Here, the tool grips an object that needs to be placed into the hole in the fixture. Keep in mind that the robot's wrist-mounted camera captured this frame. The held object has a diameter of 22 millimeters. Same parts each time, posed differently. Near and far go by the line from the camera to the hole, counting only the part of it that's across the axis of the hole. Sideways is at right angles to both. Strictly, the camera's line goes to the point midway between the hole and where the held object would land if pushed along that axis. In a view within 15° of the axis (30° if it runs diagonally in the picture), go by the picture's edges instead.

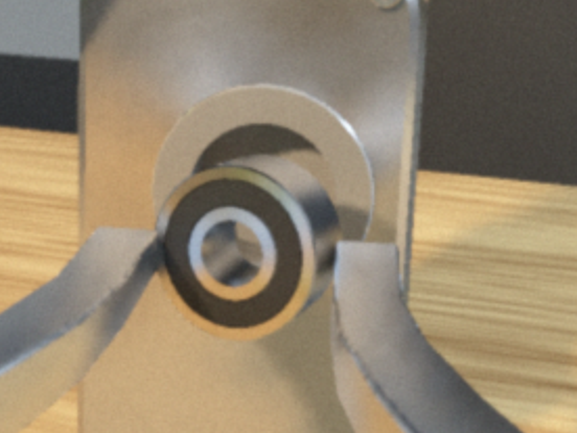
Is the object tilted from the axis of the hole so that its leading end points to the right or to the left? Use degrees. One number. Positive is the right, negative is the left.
17
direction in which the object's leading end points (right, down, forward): [0.30, -0.05, 0.95]

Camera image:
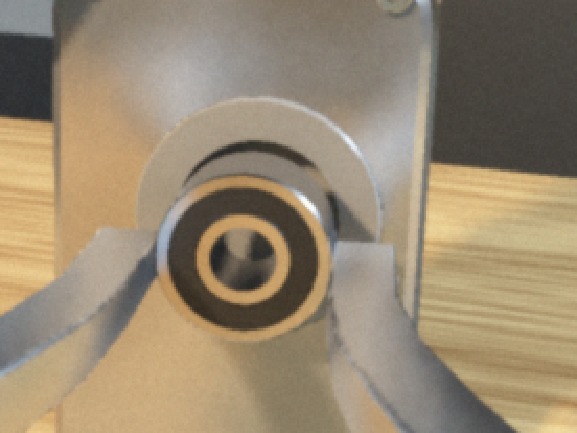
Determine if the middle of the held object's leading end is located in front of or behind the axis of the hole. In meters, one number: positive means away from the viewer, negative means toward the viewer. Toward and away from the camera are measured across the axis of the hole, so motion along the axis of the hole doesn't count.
0.0000
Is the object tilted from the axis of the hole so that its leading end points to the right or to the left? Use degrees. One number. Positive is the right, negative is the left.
0
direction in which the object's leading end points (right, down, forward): [0.03, -0.19, 0.98]
